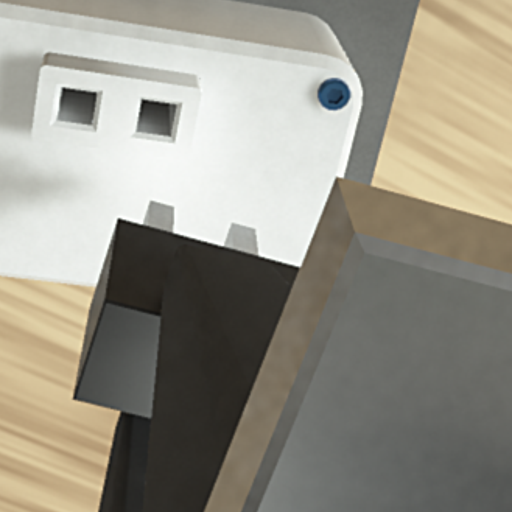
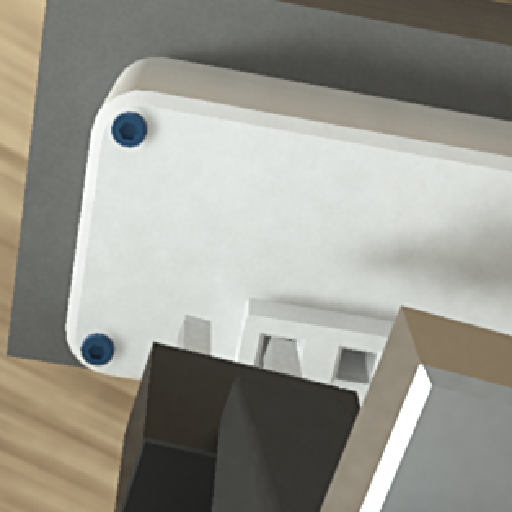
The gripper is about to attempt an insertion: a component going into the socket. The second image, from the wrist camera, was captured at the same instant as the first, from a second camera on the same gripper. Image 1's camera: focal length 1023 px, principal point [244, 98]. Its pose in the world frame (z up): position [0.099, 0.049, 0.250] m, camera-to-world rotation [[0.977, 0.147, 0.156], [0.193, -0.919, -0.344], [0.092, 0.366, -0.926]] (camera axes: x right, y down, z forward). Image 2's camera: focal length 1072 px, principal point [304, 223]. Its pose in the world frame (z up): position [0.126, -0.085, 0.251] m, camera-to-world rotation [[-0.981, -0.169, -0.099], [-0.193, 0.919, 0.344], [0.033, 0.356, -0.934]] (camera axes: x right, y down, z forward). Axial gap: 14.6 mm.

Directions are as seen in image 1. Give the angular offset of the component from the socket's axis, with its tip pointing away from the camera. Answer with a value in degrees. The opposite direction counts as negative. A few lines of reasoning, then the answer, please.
Tip at [199, 225]
10 mm back along its center line: [199, 259]
If it were straight, that would be at [203, 261]
The difference has a component of 2.5 px closer to the camera
At about 6.58 px/mm, that's 2.5 / 6.58 = 0.4 mm
Its rear end leans asin(0.4 / 10) = 2° that way, so its tip points farther from the camera
Answer: 2
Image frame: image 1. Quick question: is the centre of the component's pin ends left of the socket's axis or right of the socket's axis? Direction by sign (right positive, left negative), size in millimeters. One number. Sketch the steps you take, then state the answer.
Tip at [199, 225], socket at [116, 114]
Gap along the axis ≈ 14.6 mm
Pushed straight in, it lands at [194, 180]
Its miss has a component of 75.9 px right
Scale that way ≈ 6.59 px/mm
Offset = 75.9 / 6.59 = 11.5 mm
Answer: 11.5
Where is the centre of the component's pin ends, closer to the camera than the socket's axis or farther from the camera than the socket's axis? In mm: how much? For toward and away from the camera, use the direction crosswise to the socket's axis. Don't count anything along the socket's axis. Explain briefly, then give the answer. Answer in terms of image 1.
Image 1: tip at [199, 225], socket at [116, 114]
Image 2: tip at [237, 339], socket at [317, 362]
Let g be the gap along the axis, d the offset away from image 1's camera, and s the offset to the right in image 1
s ≈ 11.5 mm
In image 1 it looks 15.1 mm out along the axis: 0.38 g + 0.92 d - 0.09 s = 15.1
In image 2 it looks -4.0 mm out along the axis: 0.48 g - 0.88 d - 0.08 s = -4.0
Solving: g = 14.6 mm, d = 11.5 mm
Answer: 11.5 mm farther
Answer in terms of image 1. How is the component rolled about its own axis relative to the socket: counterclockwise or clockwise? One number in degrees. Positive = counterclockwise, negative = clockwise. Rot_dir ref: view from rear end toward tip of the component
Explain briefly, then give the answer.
Across its tip, its midline runs from [146, 211] to [251, 239]
Matched to the socket, that would run from [144, 216] to [253, 233]
So it's rolled about 7° clockwise
Answer: -7
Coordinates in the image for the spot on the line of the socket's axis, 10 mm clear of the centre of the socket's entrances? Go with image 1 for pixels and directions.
[114, 141]
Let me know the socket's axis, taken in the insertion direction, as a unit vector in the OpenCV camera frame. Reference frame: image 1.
[-0.09, -0.37, 0.93]
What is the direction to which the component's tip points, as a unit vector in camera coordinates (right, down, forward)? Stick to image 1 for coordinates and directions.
[-0.04, -0.33, 0.94]
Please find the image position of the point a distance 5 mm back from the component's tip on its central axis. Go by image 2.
[238, 358]
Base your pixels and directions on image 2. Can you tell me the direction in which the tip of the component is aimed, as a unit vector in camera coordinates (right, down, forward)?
[-0.08, -0.39, 0.92]
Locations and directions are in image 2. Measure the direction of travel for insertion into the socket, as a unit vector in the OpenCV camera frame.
[-0.03, -0.36, 0.93]
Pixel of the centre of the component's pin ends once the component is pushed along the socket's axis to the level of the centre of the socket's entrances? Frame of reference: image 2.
[240, 294]
